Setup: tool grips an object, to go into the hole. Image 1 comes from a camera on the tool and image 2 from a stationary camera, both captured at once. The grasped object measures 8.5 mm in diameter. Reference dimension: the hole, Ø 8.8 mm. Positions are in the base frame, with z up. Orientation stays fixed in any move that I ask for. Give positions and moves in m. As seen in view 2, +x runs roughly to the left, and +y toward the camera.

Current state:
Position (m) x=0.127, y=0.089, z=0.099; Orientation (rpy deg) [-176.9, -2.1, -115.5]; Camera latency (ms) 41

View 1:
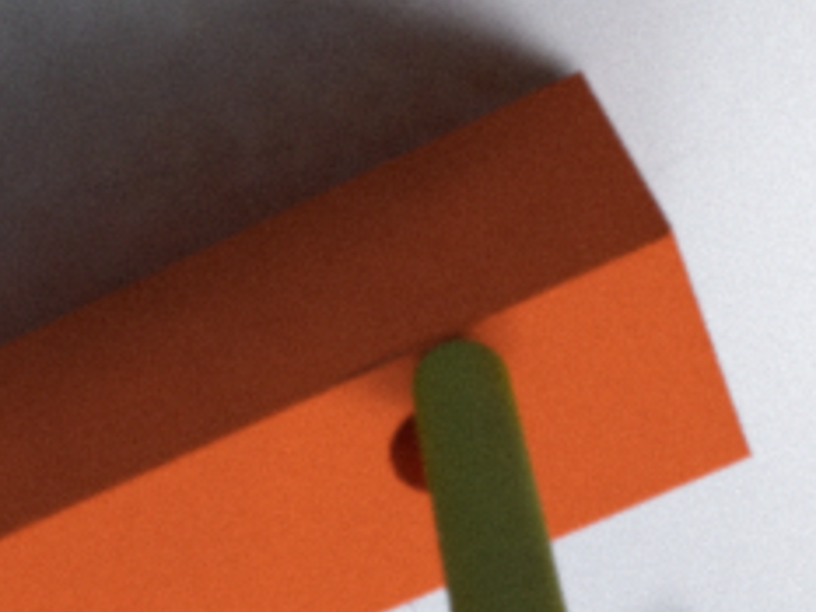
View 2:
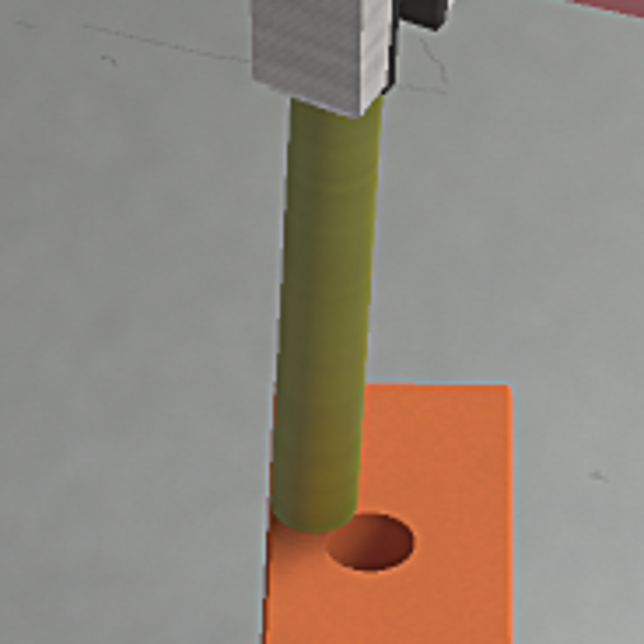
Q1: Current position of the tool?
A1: x=0.127, y=0.089, z=0.099

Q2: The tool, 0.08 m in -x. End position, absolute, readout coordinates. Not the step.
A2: x=0.047, y=0.089, z=0.099

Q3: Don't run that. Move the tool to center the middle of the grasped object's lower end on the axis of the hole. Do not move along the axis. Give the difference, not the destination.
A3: x=-0.006, y=0.004, z=0.000
